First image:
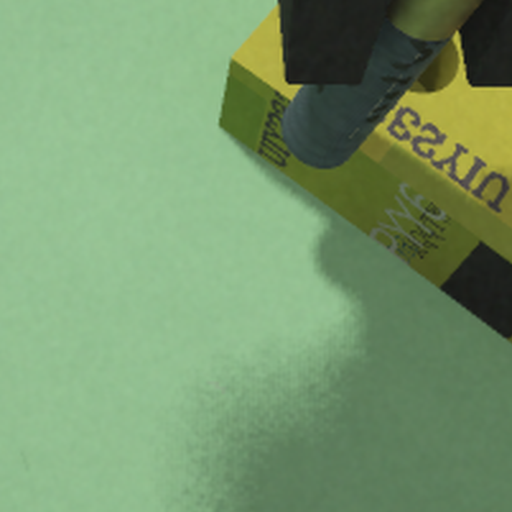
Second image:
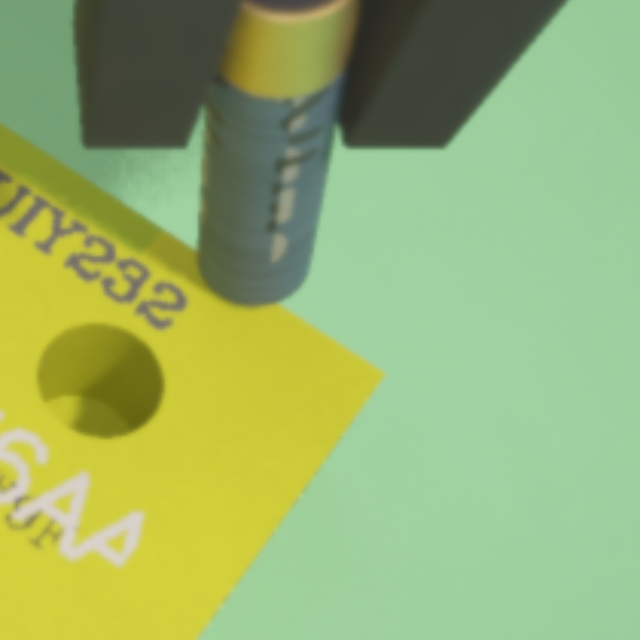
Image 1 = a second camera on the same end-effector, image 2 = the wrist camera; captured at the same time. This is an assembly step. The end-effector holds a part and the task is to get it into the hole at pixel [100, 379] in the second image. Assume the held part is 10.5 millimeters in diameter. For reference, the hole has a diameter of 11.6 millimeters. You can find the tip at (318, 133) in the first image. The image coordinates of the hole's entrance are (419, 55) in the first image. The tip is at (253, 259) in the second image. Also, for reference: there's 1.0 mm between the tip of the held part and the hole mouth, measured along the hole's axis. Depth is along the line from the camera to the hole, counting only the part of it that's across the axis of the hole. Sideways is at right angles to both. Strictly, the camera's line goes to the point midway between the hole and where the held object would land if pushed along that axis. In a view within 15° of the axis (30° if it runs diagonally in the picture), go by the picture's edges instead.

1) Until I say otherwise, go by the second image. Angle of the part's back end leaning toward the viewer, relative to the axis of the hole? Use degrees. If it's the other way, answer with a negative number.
5
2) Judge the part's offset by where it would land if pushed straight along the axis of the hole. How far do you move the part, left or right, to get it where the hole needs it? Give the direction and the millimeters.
9 mm left
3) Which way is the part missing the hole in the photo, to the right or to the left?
It's missing it to the right.
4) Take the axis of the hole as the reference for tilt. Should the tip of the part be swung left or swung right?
It should be swung left.
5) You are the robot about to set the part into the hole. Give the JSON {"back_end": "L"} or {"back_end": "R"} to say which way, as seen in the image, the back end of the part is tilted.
{"back_end": "L"}
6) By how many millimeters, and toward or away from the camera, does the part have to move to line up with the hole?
17 mm toward the camera.
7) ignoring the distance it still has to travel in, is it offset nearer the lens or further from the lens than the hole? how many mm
further from the lens, 17 mm
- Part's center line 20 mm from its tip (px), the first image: (373, 60)
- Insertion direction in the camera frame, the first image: [0.00, 0.38, 0.93]
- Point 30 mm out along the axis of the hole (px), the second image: (158, 205)
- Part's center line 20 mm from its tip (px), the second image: (267, 143)
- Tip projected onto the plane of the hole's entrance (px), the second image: (250, 264)
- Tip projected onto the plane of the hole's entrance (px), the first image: (317, 136)
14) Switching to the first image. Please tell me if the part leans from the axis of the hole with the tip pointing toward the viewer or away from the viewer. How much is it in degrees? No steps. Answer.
Toward, 5 deg
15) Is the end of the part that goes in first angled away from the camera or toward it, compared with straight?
toward
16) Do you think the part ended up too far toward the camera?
Yes
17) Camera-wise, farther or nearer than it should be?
Nearer
